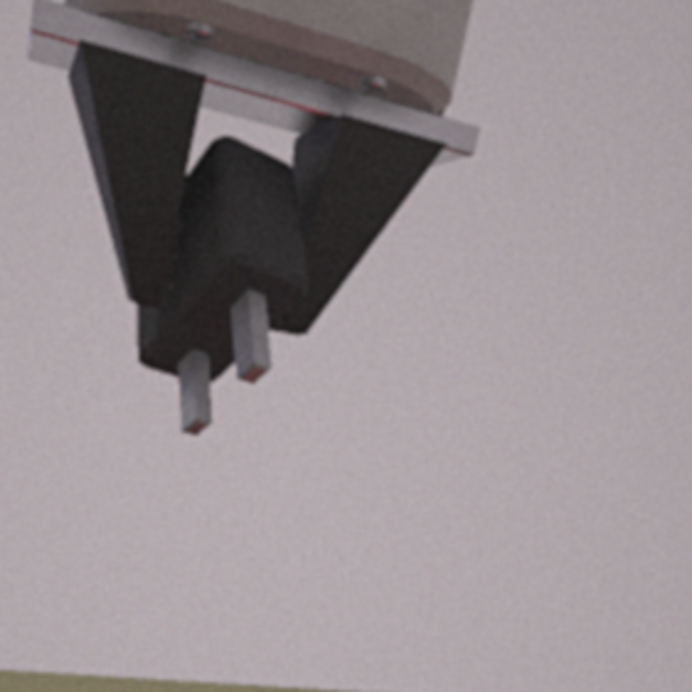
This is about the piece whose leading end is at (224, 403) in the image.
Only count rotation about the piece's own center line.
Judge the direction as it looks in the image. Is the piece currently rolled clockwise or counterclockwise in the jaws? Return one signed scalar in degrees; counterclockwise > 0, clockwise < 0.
-14
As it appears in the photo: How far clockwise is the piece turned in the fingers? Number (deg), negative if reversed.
14
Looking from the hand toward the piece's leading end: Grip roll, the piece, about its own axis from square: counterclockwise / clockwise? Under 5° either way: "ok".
Counterclockwise
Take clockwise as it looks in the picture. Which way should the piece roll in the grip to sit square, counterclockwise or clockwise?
Counterclockwise
